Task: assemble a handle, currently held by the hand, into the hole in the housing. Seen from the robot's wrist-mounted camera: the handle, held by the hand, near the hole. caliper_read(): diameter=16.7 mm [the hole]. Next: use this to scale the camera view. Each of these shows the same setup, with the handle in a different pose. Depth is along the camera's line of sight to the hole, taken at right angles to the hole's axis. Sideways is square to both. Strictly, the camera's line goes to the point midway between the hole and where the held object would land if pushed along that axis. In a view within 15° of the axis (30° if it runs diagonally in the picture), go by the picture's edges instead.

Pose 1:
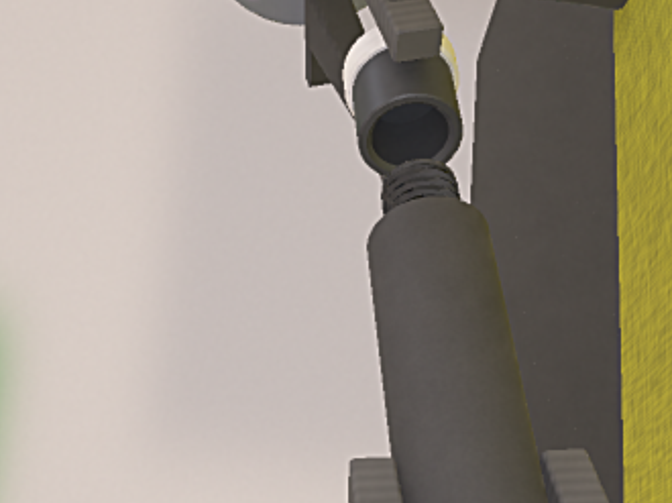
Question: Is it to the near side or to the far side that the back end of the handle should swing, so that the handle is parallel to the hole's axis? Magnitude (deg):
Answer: 0.0°
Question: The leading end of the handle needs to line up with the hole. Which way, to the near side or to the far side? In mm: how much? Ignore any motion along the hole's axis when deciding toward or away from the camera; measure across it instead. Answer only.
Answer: 0.0 mm
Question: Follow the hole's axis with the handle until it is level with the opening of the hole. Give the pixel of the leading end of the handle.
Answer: (410, 139)

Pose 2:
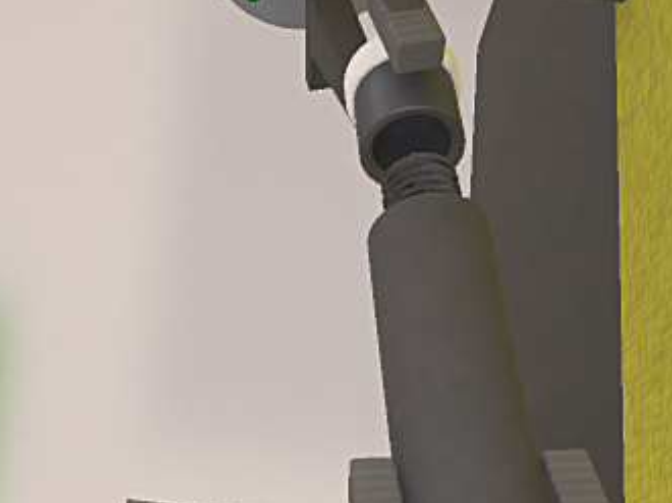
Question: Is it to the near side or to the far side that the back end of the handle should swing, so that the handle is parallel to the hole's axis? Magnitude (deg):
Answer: 0.7° to the near side
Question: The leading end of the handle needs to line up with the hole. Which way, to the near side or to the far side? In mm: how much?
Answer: 1.7 mm to the far side
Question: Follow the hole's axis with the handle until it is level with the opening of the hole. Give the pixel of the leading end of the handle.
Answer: (413, 144)

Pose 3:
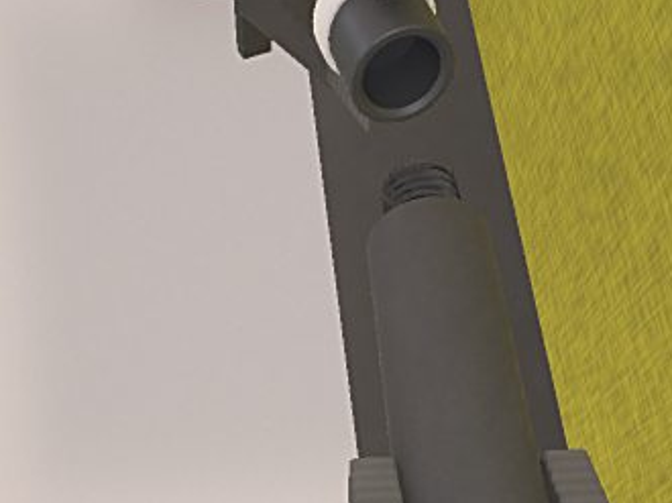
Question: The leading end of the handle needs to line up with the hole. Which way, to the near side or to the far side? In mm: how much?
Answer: 11.8 mm to the near side
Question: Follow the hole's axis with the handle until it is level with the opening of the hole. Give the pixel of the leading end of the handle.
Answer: (392, 133)

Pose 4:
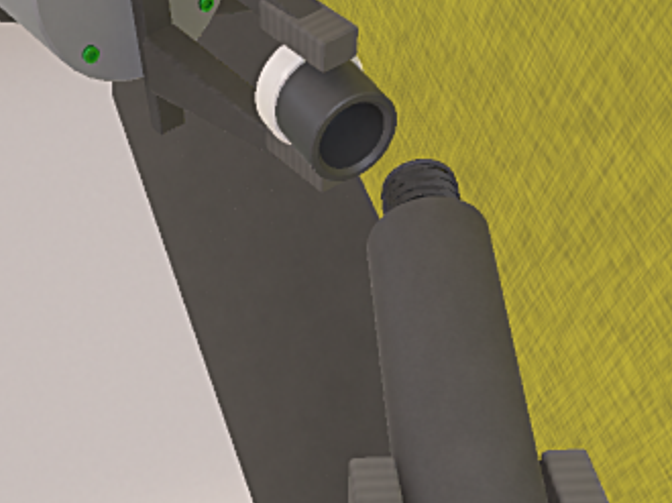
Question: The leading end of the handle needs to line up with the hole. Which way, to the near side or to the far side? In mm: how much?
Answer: 3.5 mm to the far side
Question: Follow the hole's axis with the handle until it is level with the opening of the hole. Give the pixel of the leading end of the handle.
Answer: (357, 121)

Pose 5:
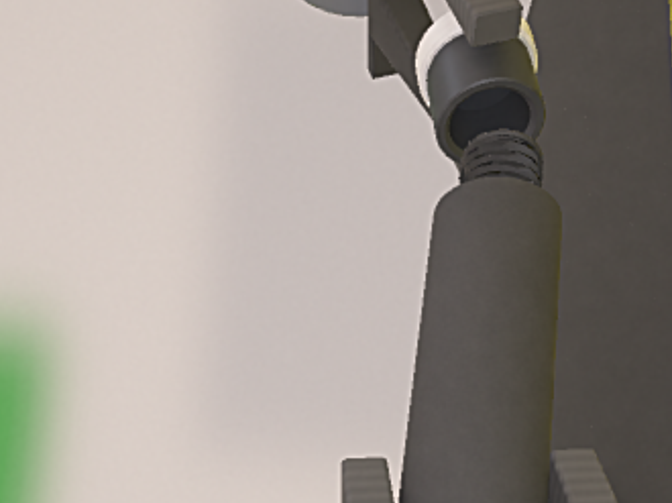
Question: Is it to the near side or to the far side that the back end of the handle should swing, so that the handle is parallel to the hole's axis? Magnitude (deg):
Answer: 3.0° to the near side
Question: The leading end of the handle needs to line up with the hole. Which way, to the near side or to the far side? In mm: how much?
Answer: 2.9 mm to the far side
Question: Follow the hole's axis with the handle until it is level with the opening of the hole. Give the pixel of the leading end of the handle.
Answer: (491, 113)

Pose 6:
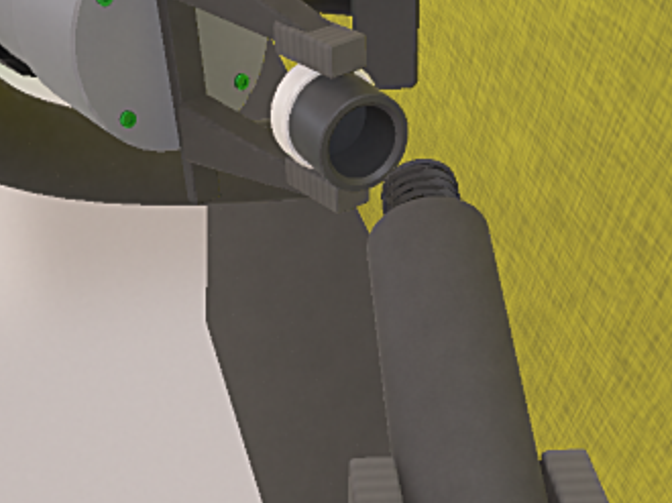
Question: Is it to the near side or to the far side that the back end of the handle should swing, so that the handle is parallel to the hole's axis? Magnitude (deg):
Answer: 4.7° to the far side
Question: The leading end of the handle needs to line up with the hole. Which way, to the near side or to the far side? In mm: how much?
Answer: 0.1 mm to the near side
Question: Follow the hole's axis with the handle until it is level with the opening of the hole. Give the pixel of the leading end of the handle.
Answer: (365, 144)

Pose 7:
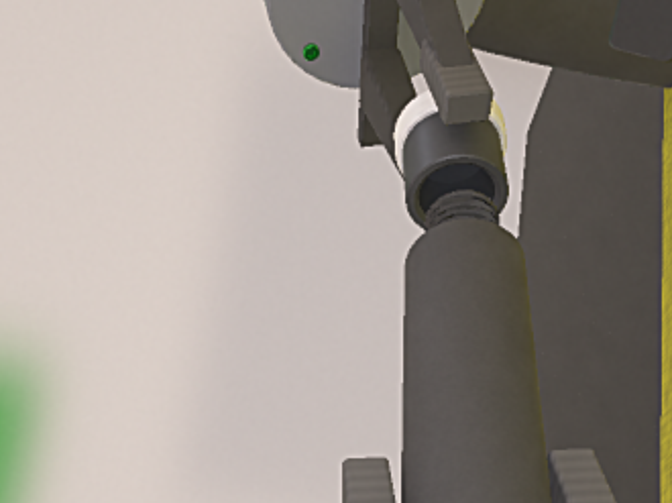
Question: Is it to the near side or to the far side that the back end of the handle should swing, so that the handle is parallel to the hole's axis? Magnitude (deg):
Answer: 4.4° to the far side
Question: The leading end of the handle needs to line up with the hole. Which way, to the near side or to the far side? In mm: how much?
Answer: 2.2 mm to the far side
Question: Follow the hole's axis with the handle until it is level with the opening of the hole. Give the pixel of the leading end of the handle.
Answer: (458, 190)

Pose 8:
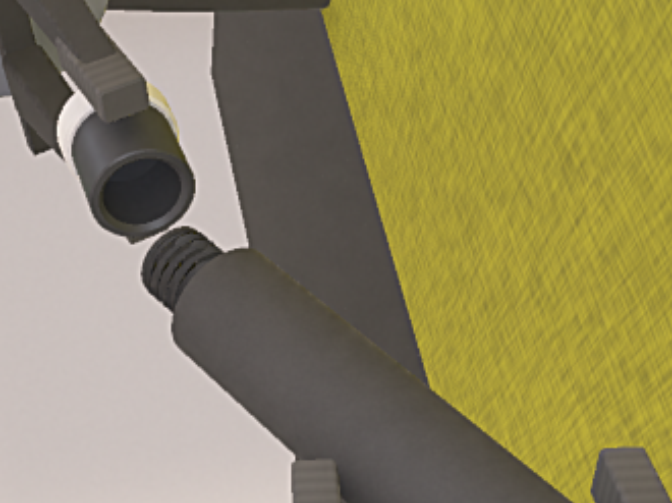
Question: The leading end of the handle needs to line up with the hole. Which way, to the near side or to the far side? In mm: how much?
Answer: 1.8 mm to the near side
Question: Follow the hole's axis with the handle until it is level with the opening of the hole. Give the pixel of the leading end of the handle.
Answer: (147, 202)
